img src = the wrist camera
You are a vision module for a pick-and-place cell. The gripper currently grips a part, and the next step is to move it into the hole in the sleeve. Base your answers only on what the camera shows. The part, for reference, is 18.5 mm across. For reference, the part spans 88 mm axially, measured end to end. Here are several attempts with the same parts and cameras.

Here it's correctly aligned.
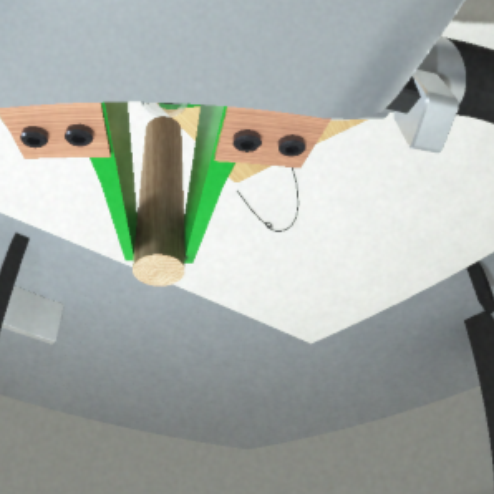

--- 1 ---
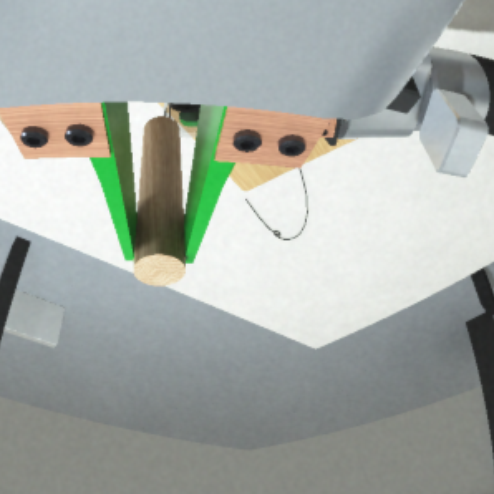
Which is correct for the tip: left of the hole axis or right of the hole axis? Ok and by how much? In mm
left, 14 mm
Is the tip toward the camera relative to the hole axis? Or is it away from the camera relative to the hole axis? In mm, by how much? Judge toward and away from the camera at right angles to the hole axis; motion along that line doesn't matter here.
toward, 3 mm
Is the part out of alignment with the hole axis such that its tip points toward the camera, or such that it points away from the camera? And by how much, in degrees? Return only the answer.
0°

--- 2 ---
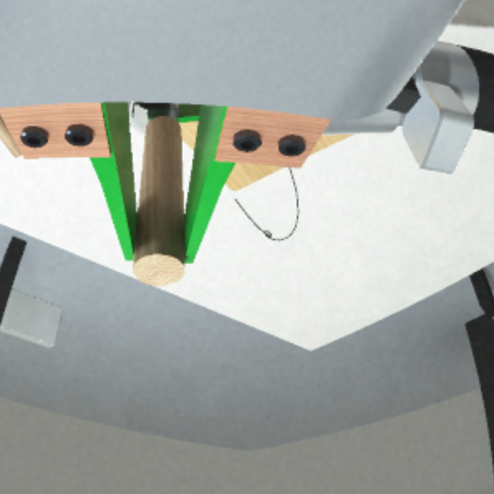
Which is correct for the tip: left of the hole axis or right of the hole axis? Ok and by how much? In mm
right, 6 mm
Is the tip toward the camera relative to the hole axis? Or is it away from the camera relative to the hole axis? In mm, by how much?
away, 2 mm
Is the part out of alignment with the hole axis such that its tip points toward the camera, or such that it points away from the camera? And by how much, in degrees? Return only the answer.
0°

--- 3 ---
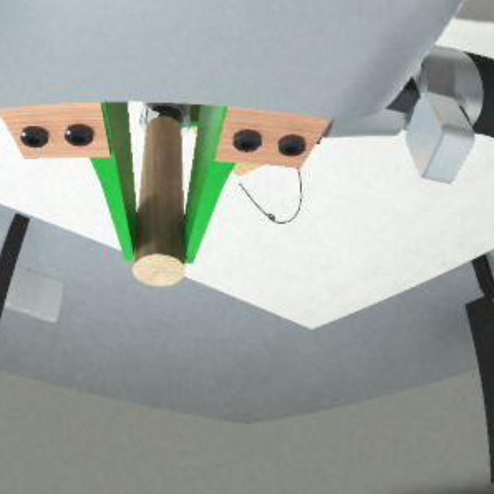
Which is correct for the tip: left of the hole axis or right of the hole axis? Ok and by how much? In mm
left, 1 mm
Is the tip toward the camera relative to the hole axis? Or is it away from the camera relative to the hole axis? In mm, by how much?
toward, 6 mm
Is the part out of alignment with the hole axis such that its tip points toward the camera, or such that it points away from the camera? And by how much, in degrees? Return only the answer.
away, 4°

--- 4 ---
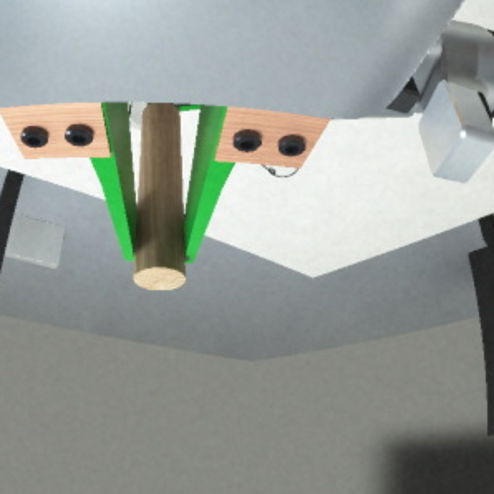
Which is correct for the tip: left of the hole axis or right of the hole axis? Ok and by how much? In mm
right, 5 mm
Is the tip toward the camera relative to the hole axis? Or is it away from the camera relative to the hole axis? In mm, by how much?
0 mm
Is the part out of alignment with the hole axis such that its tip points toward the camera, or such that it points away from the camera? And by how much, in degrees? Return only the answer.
away, 4°

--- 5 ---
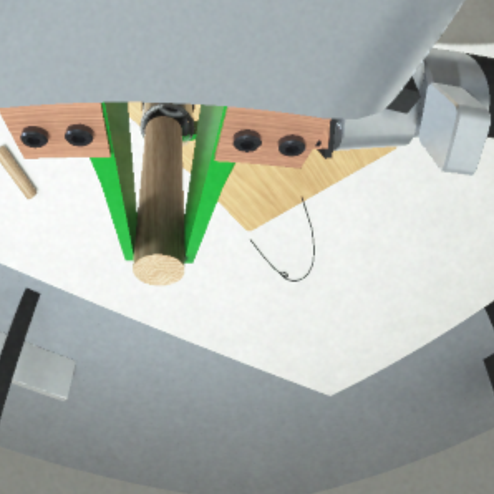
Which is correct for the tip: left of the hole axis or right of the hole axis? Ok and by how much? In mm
left, 2 mm
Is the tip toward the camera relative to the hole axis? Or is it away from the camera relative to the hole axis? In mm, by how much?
0 mm
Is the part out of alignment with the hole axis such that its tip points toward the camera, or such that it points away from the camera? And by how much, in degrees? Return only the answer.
toward, 8°

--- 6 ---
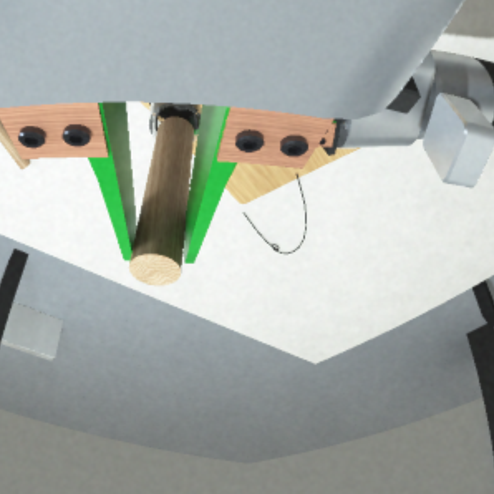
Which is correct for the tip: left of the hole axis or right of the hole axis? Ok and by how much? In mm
0 mm
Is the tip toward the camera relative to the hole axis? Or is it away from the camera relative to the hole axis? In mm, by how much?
away, 2 mm
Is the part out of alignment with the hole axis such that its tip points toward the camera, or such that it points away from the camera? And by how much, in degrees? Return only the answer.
toward, 2°

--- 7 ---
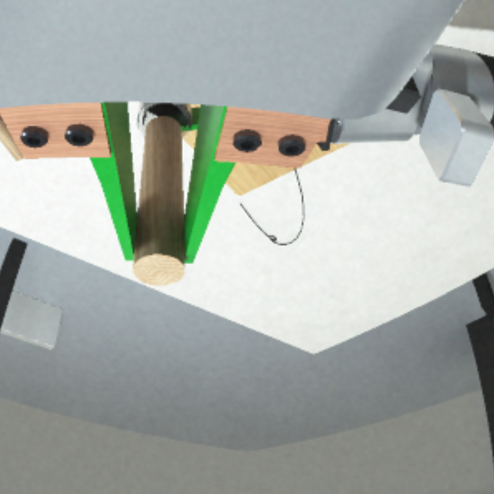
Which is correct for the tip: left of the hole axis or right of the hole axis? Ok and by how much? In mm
0 mm
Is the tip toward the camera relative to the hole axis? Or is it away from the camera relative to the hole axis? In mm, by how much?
away, 5 mm
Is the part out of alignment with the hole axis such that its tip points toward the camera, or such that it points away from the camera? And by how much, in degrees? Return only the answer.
0°
